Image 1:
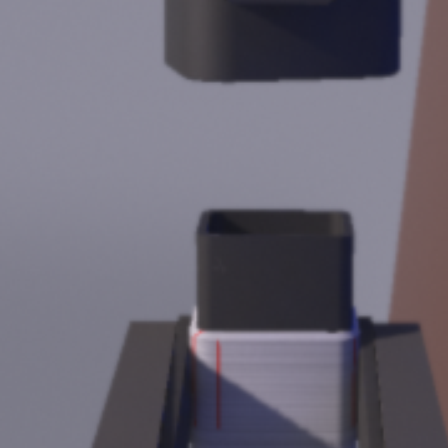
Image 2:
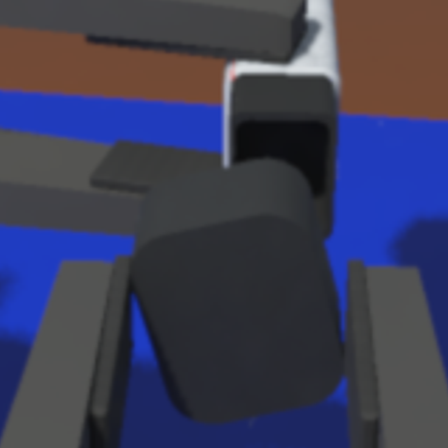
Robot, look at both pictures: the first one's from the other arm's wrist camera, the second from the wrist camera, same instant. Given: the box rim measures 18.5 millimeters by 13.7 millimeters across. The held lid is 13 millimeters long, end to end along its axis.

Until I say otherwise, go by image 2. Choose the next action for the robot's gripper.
Roll the held lid 15 degrees clockwise, as seen from its tail end. Shift the held lid 4.8 mm right. Then slide it straight on.
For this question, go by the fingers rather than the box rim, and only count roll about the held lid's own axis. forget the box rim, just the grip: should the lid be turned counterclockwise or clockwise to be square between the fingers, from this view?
clockwise
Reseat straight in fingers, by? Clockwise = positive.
+15°
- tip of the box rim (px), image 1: (275, 222)
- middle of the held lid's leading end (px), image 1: (280, 68)
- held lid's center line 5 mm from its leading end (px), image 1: (280, 25)
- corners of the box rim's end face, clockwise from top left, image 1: (202, 208), (350, 210), (355, 237), (194, 236)
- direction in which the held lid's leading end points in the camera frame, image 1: [-0.01, 0.98, 0.21]
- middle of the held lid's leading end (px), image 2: (240, 260)
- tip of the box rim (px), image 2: (281, 178)
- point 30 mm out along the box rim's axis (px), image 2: (283, 308)
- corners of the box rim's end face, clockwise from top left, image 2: (228, 111), (338, 113), (333, 242), (227, 240)
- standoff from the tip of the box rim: 19.2 mm
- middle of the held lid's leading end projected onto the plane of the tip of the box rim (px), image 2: (243, 181)
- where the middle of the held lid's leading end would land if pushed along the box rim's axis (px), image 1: (279, 232)
